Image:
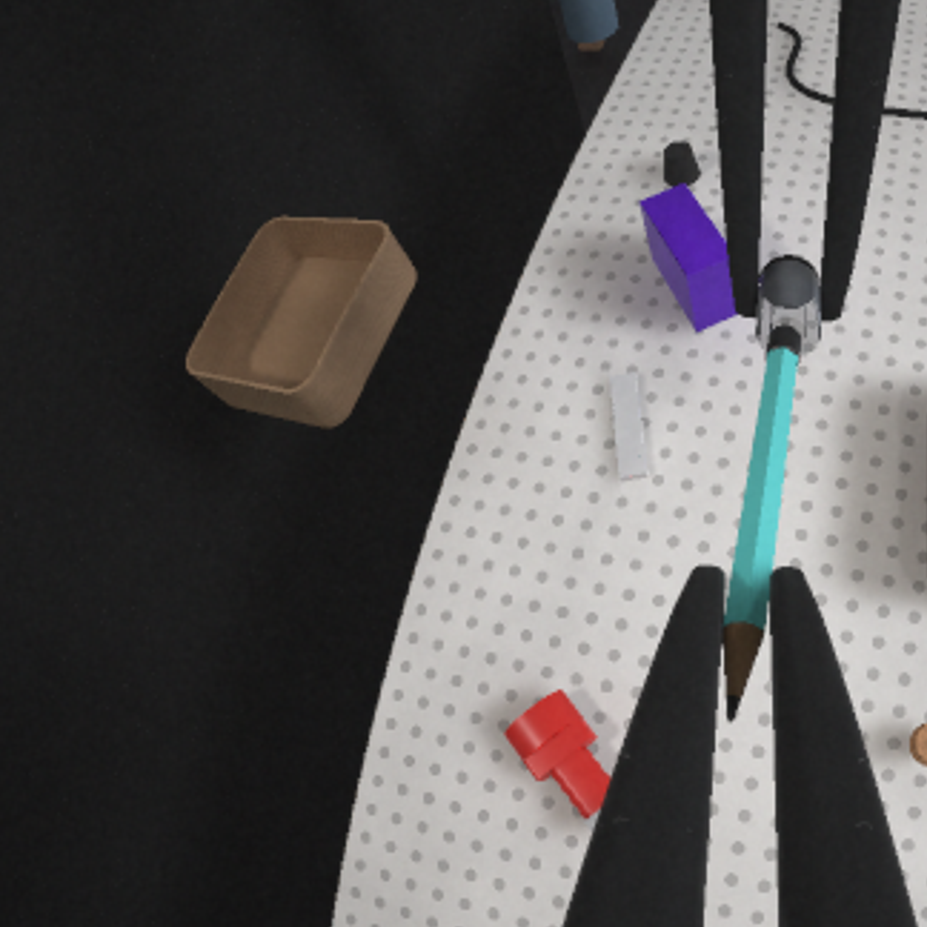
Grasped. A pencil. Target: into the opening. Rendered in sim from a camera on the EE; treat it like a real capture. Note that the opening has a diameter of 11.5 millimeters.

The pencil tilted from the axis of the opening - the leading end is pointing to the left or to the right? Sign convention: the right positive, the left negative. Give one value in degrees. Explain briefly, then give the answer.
Leading end at (785, 336)
50 mm back along its center line: (770, 443)
If it were straight, that would be at (783, 443)
The difference has a component of 13.2 px to the left
At about 3.83 px/mm, that's 13.2 / 3.83 = 3.4 mm
Its back end leans asin(3.4 / 50) = 4° that way, so its leading end points to the right
=> 4
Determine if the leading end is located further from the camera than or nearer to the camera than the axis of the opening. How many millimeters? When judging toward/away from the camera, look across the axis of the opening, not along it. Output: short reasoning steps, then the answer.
Leading end at (785, 336), opening at (788, 332)
Gap along the axis ≈ 0.4 mm
Pushed straight in, it lands at (785, 336)
Its miss has a component of 3.4 px further from the camera
Scale that way ≈ 2.66 px/mm
Offset = 3.4 / 2.66 = 1.3 mm
=> further, 1.3 mm
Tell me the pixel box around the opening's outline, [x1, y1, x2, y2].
[770, 317, 807, 347]
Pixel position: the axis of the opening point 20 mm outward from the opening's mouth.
(788, 370)
